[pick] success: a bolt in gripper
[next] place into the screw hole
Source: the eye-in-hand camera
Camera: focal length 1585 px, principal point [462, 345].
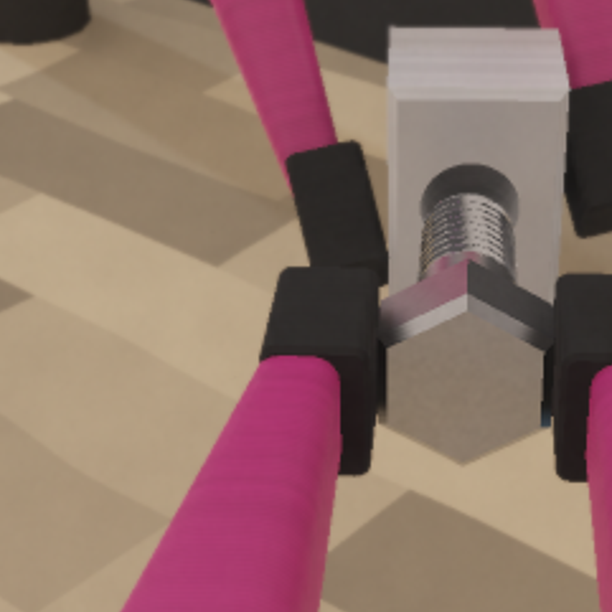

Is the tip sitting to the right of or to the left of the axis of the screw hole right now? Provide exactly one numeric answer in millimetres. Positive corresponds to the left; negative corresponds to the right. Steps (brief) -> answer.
Tip at [468, 234], screw hole at [470, 208]
Gap along the axis ≈ 10.7 mm
Pushed straight in, it lands at [465, 187]
Its miss has a component of 3.2 px to the left
Scale that way ≈ 9.03 px/mm
Offset = 3.2 / 9.03 = 0.4 mm
Final answer: 0.4
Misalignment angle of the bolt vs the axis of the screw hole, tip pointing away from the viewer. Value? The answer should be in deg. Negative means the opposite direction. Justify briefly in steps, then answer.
If it were straight, the bolt would be seen about 29° from end-on
It's seen about 26° from end-on
Its rear end leans 29 - 26 = 3° toward the viewer, so its tip points away from the viewer
Final answer: 3
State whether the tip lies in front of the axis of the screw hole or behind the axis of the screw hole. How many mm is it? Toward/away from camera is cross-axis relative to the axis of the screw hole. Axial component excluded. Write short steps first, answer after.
Tip at [468, 234], screw hole at [470, 208]
Gap along the axis ≈ 10.7 mm
Pushed straight in, it lands at [465, 187]
Its miss has a component of 21.1 px toward the viewer
Scale that way ≈ 8.03 px/mm
Offset = 21.1 / 8.03 = 2.6 mm
Final answer: in front, 2.6 mm
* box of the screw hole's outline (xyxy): [420, 163, 519, 251]
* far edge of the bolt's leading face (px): [470, 274]
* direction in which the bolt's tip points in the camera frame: [0.01, -0.50, 0.86]
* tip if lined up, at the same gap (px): [472, 256]
